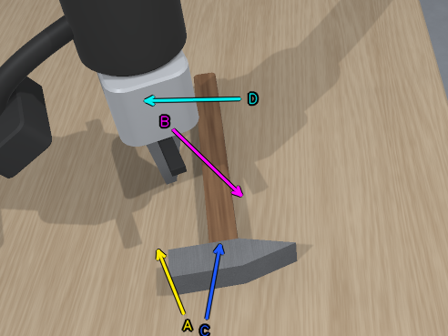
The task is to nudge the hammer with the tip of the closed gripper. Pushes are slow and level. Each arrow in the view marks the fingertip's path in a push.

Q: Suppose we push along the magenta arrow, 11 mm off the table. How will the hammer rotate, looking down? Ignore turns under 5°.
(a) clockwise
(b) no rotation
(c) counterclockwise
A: a
